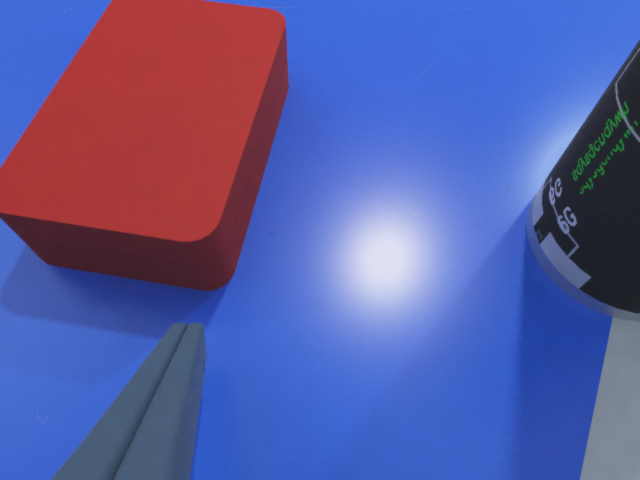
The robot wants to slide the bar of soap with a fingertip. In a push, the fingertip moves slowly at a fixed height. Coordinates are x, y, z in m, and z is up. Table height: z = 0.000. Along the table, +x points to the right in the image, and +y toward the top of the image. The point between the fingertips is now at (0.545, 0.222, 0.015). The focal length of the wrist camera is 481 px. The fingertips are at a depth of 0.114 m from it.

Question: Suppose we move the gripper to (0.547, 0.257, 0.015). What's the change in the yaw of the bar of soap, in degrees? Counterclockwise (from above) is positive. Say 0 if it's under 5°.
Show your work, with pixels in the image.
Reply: The push goes from (190, 339) to (215, 215).
In the image, it goes mostly up.
The center of mass is at (168, 128).
The push's line passes right of the center of mass.
Pushing up, right of the center of mass, turns it counterclockwise.
Answer: 7

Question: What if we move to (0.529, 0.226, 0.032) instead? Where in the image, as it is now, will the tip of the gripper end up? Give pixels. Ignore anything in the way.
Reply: (100, 291)
